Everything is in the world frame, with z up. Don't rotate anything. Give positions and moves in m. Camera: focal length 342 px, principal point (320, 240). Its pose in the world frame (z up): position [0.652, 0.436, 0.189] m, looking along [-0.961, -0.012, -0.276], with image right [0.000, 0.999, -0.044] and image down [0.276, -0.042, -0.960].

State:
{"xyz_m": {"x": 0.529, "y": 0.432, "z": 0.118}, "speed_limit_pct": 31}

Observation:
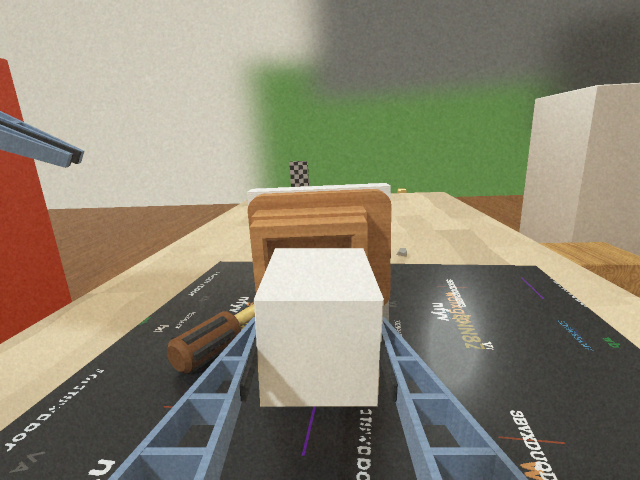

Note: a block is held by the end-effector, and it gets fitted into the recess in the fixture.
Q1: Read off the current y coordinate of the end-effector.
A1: 0.432

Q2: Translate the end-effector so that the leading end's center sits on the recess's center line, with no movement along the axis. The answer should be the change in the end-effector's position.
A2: {"x": 0.000, "y": -0.005, "z": -0.004}
